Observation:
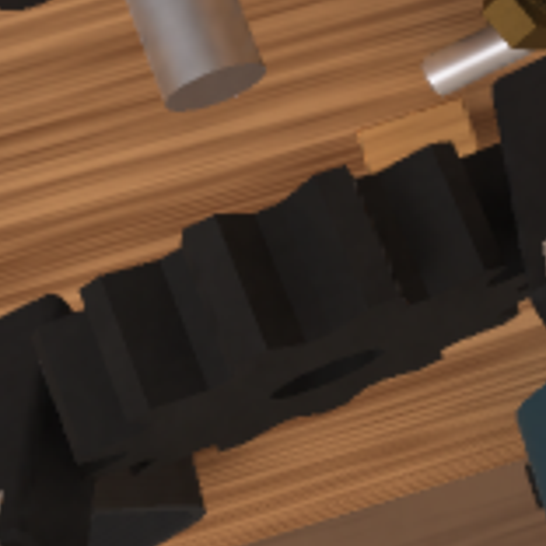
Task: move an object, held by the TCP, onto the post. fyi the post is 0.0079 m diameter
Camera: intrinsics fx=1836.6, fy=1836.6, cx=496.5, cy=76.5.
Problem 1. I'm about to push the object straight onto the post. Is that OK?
Yes. It's lined up and straight, so slide it straight on.

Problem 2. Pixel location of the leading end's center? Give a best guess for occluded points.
[279, 256]

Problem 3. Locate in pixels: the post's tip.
[215, 87]

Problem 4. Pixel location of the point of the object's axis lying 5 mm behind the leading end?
[304, 320]

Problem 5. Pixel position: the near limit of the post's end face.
[210, 72]

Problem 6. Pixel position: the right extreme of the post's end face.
[265, 68]

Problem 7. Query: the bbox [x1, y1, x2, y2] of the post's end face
[165, 63, 265, 111]

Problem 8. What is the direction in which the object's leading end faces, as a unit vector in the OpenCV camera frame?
[-0.40, -0.88, 0.26]

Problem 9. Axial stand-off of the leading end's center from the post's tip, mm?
13.6 mm

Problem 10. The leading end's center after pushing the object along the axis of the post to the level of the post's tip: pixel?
[214, 88]
